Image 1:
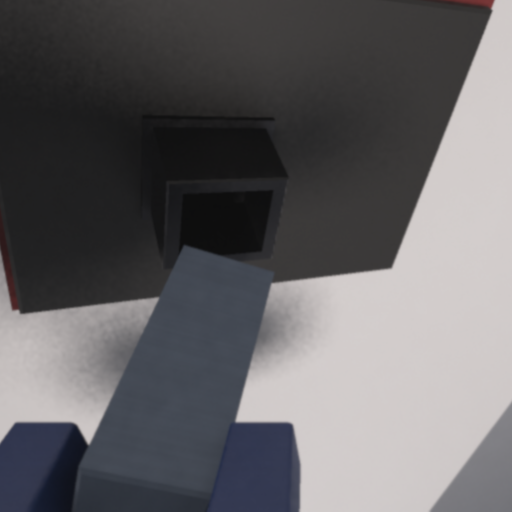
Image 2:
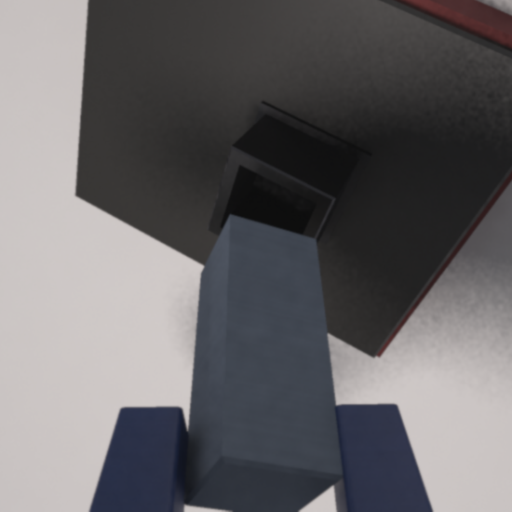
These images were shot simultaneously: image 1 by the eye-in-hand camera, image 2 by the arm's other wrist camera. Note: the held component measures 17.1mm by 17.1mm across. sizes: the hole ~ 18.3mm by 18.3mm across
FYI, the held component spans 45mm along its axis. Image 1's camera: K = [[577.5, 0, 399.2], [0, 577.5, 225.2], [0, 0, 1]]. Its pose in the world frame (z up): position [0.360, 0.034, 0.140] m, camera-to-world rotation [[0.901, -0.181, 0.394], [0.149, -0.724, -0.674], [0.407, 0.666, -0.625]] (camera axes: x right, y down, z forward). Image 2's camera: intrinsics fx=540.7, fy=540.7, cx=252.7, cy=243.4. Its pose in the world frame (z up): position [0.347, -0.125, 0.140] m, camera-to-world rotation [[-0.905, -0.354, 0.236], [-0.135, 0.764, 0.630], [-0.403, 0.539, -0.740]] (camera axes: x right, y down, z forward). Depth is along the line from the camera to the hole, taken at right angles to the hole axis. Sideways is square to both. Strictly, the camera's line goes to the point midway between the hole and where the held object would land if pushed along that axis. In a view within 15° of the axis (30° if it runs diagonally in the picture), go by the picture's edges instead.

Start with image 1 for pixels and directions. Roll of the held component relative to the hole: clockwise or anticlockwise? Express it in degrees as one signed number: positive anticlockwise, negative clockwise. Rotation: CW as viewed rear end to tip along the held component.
-7

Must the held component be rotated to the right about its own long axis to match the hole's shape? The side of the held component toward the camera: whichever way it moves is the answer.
no

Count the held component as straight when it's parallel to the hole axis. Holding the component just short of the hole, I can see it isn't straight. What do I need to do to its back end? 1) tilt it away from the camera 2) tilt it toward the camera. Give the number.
1

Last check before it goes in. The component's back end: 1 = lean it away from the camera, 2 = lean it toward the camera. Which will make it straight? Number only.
1

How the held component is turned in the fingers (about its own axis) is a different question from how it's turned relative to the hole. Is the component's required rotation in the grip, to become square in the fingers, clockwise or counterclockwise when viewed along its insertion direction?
Counterclockwise

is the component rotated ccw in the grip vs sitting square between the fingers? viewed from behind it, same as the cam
no

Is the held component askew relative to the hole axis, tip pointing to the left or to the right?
right

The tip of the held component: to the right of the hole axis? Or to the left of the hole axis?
left

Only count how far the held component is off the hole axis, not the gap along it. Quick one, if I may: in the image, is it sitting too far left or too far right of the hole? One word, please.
left

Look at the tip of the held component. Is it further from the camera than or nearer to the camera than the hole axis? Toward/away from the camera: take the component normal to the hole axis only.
further

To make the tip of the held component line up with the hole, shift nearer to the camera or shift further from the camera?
nearer
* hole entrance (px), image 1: (225, 225)
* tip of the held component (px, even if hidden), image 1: (221, 287)
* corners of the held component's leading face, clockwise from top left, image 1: (187, 246), (271, 271), (251, 324), (173, 303)
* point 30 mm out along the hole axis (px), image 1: (261, 335)
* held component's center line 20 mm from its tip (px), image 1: (191, 368)
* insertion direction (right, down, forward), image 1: [-0.41, -0.67, 0.63]
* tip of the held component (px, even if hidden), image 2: (256, 254)
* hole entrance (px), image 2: (265, 216)
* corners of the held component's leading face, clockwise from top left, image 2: (232, 215), (311, 238), (277, 288), (204, 269)
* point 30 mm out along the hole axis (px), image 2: (200, 300)
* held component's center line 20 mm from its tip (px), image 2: (257, 341)
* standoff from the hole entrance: 15.2 mm
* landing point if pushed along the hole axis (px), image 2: (284, 215)
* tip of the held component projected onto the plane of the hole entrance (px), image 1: (205, 235)

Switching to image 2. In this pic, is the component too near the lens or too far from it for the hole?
Too near

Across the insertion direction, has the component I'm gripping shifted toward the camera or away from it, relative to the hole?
It has shifted toward the camera.
